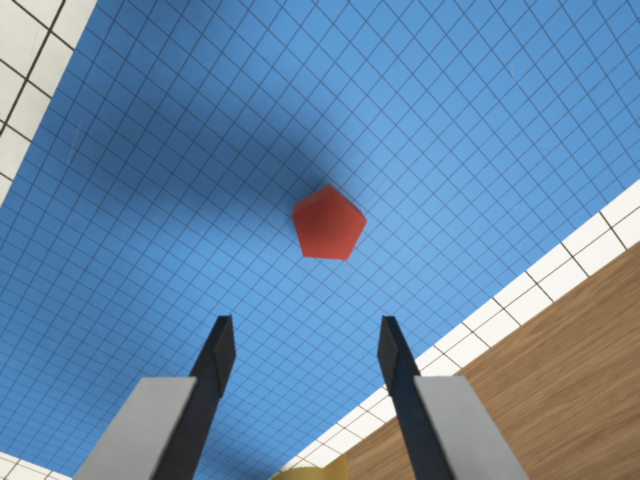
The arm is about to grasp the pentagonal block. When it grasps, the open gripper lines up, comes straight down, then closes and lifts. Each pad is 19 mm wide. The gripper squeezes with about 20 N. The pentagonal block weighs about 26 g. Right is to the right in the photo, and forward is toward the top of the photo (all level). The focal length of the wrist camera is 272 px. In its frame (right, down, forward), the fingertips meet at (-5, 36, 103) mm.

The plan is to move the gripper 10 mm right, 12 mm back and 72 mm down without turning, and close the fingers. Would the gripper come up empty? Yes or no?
Yes
